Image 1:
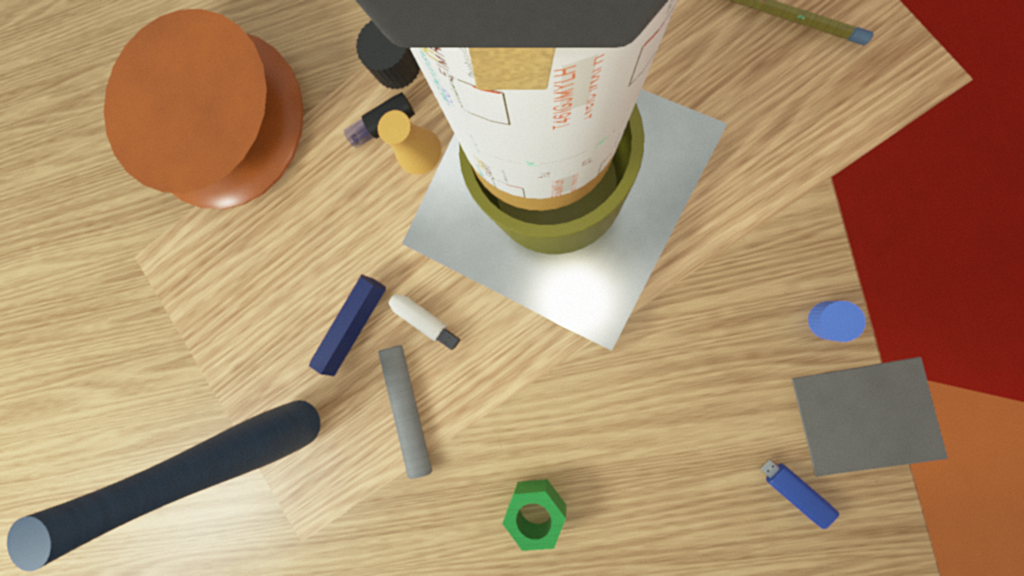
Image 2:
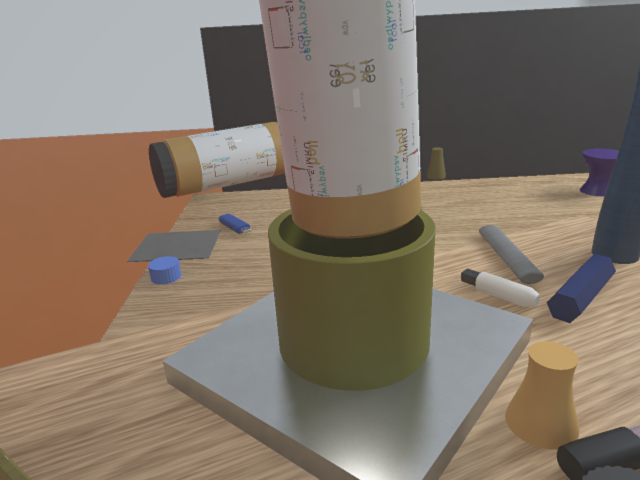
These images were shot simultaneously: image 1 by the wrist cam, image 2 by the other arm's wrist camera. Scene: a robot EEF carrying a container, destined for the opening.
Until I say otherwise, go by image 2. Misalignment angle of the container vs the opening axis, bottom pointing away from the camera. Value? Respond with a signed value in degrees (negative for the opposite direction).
1
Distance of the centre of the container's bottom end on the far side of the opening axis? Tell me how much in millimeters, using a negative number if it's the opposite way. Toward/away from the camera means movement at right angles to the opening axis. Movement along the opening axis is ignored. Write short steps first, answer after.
Image 2: bottom at (356, 212), opening at (350, 224)
Image 1: bottom at (540, 139), opening at (548, 144)
Let g be the gap along the axis, d the offset away from image 2's camera, and s the offset to the right in image 2
s ≈ 2.7 mm
In image 2 it looks 5.9 mm out along the axis: 0.92 g + 0.39 d = 5.9
In image 1 it looks 2.7 mm out along the axis: 0.36 g - 0.93 d + 0.01 s = 2.7
Solving: g = 6.6 mm, d = -0.3 mm
Final answer: -0.3
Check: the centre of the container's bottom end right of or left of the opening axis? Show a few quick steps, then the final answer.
Bottom at (356, 212), opening at (350, 224)
Gap along the axis ≈ 6.5 mm
Pushed straight in, it lands at (356, 224)
Its miss has a component of 5.6 px right
Scale that way ≈ 2.1 px/mm
Offset = 5.6 / 2.1 = 2.7 mm
Final answer: Right
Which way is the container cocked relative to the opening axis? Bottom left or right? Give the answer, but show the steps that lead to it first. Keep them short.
Bottom at (356, 212)
50 mm back along its center line: (346, 105)
If it were straight, that would be at (353, 104)
The difference has a component of 7.6 px left
At about 2.33 px/mm, that's 7.6 / 2.33 = 3.3 mm
Its upper end leans asin(3.3 / 50) = 4° that way, so its bottom points right
Final answer: Right
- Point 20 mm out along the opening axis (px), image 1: (545, 124)
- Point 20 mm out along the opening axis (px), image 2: (349, 184)
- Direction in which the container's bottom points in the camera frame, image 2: [0.12, 0.90, 0.43]
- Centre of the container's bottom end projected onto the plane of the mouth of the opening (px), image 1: (542, 145)
